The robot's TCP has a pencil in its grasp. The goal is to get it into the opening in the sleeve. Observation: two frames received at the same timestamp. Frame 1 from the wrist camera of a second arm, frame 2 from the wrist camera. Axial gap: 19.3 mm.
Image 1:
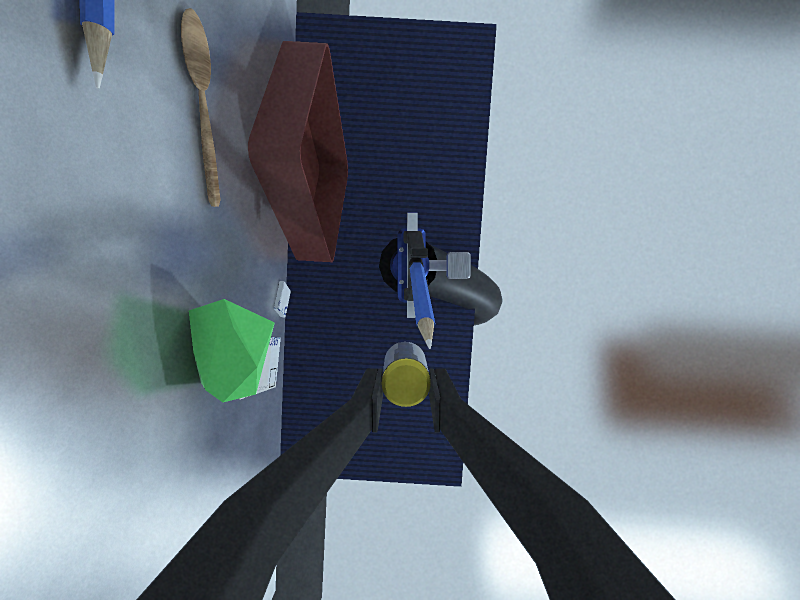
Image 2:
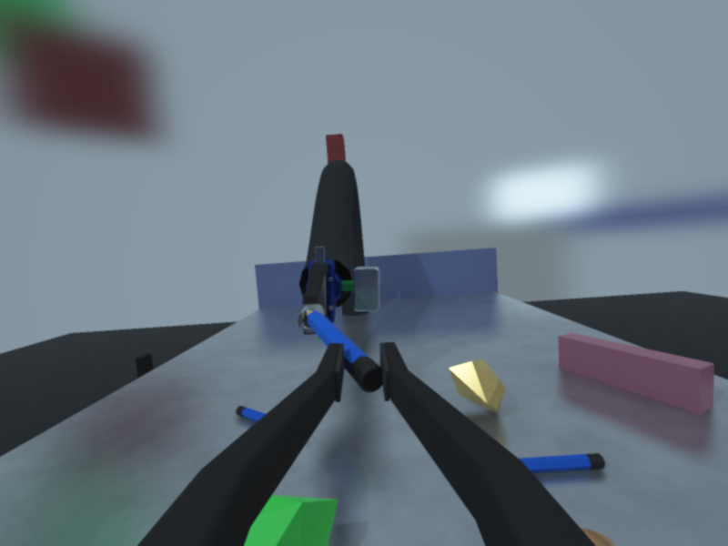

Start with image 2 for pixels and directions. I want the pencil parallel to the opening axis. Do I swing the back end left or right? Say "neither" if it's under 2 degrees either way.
left

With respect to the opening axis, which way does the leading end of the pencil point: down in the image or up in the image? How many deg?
1 degree up

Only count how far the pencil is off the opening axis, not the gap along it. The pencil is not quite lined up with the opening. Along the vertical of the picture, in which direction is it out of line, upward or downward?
Upward
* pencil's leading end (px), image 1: (429, 348)
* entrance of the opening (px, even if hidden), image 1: (405, 361)
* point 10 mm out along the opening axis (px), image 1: (404, 355)
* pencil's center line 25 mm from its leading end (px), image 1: (425, 322)
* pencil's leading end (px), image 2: (307, 310)
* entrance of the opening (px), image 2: (310, 321)
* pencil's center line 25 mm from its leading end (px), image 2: (315, 319)
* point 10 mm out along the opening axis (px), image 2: (308, 324)
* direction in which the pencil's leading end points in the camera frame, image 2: [-0.38, -0.12, 0.92]
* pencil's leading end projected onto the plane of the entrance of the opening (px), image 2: (310, 305)
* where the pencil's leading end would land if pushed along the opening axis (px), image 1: (433, 360)
